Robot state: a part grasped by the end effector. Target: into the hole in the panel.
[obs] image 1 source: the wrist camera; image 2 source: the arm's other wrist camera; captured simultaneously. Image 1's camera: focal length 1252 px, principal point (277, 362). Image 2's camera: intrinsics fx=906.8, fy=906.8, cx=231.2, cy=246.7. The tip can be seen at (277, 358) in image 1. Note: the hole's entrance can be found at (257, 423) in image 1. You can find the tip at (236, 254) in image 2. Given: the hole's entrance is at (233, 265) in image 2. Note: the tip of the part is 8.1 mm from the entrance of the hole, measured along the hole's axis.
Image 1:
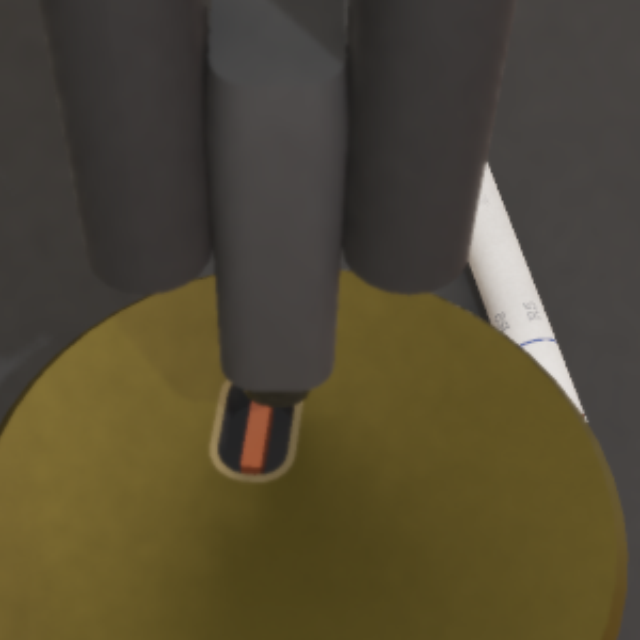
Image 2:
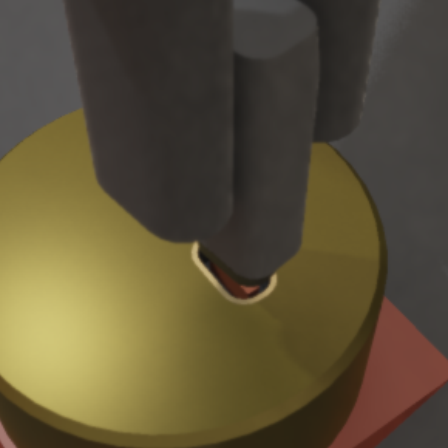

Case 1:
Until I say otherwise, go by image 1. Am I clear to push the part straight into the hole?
Not yet. Turn the part 7 degrees clockwise, as seen from its rear end. Shift the part 0.23 cm to the left and 0.30 cm nearer to the camera. Then guide it straight in.
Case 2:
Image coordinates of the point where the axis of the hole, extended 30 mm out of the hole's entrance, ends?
(252, 245)
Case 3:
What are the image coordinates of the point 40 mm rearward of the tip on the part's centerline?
(277, 71)
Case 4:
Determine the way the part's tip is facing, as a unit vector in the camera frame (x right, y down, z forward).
[0.00, 0.59, 0.81]
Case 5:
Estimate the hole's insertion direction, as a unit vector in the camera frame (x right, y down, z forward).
[0.00, 0.59, 0.81]
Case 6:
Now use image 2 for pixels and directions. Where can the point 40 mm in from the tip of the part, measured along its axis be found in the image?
(238, 47)
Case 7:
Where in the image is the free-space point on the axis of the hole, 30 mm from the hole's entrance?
(234, 134)
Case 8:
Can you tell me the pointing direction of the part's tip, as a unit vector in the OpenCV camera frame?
[0.00, 0.59, 0.81]
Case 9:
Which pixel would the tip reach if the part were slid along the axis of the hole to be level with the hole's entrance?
(236, 284)
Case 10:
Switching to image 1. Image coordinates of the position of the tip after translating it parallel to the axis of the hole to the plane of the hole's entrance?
(277, 400)
